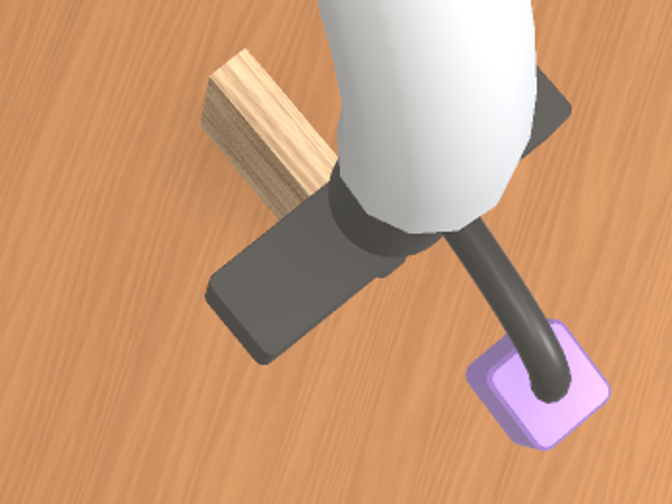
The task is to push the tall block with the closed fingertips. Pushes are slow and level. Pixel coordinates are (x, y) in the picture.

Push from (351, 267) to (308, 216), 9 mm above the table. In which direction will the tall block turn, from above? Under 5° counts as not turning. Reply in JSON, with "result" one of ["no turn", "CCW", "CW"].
{"result": "no turn"}
